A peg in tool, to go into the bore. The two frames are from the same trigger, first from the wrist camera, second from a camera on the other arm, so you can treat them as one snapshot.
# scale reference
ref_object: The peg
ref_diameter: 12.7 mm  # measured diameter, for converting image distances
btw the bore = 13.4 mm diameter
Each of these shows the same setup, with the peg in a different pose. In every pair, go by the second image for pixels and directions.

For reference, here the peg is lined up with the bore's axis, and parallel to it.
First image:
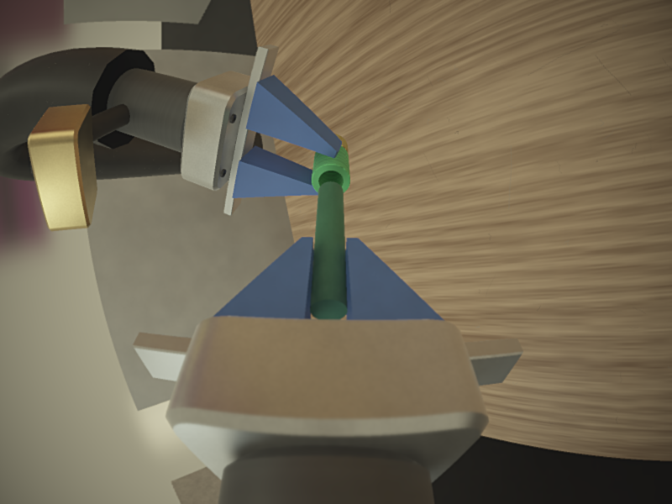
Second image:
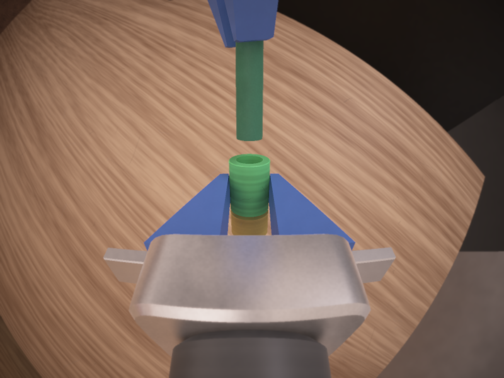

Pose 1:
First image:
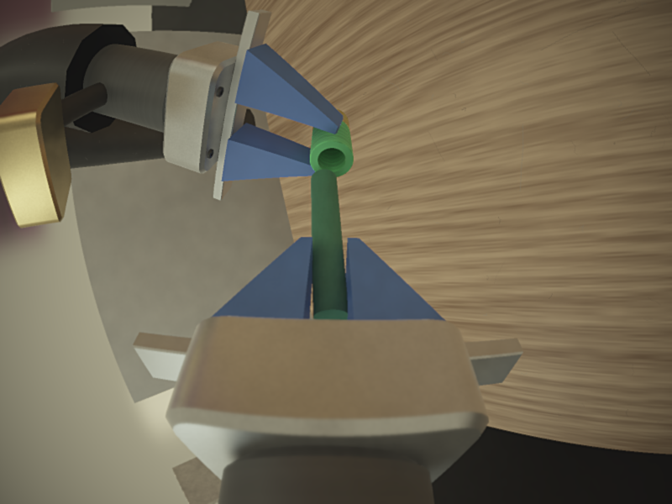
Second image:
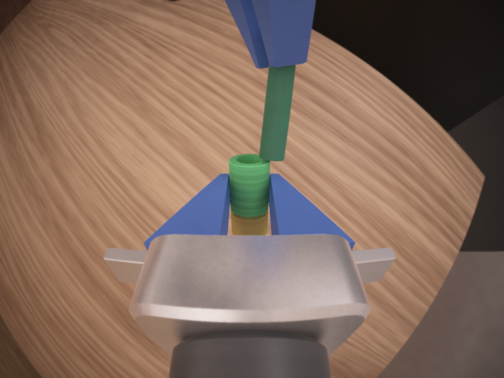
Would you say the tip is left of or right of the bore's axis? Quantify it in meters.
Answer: Right, 0.0110 m
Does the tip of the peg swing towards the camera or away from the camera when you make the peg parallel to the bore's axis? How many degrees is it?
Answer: Away, 4.5°
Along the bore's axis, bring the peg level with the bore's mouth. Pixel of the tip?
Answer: [271, 159]

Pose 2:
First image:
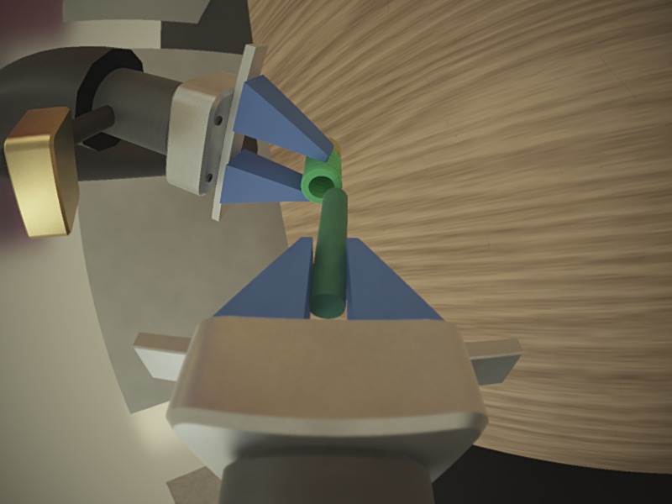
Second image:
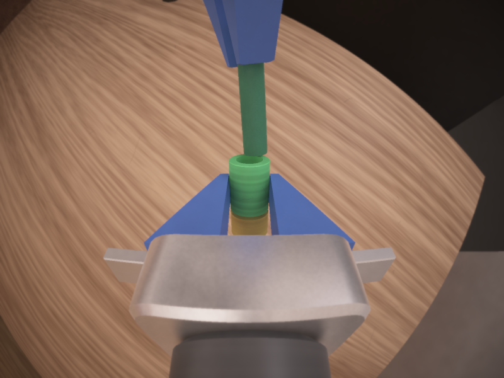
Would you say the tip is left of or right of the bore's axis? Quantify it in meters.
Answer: Right, 0.0032 m
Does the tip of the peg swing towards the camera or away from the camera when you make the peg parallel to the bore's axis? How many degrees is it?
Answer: Towards, 3.8°
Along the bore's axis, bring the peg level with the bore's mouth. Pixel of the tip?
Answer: [255, 154]

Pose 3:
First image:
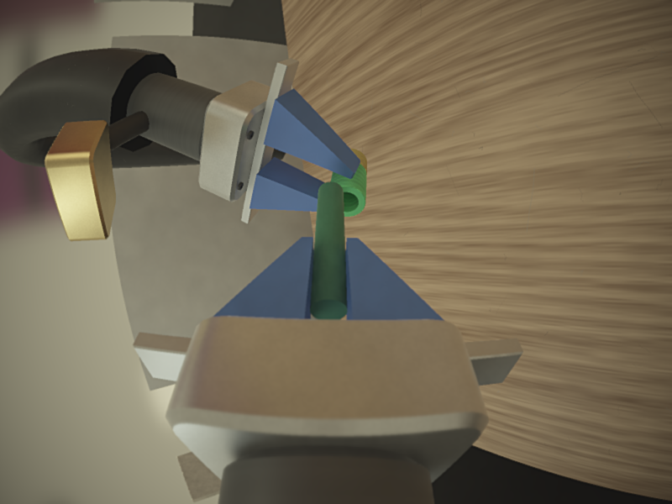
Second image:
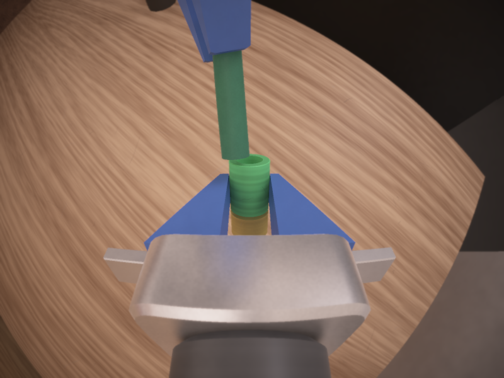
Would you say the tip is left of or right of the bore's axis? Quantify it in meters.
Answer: Left, 0.0065 m
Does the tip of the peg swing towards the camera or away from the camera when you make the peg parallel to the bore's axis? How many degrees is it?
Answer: Away, 4.6°
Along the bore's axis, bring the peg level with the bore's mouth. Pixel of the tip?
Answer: [235, 166]
